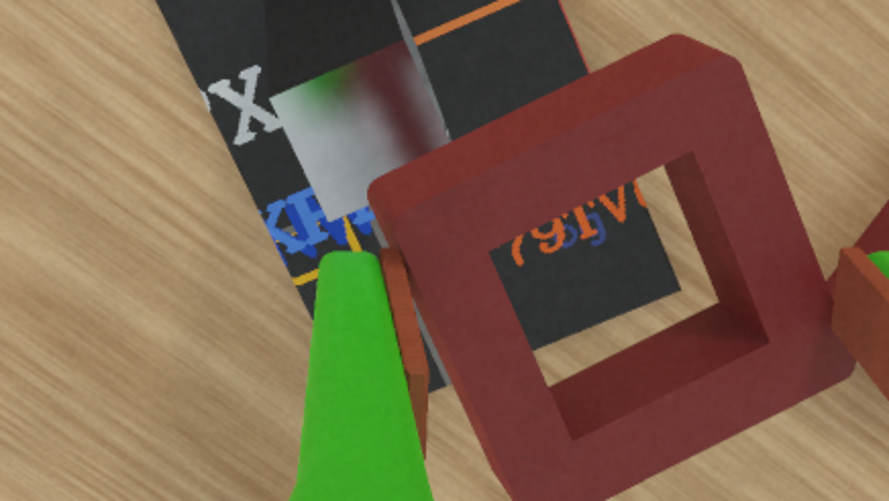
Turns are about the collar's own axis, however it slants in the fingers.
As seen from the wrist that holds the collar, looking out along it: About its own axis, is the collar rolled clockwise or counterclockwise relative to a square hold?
counterclockwise
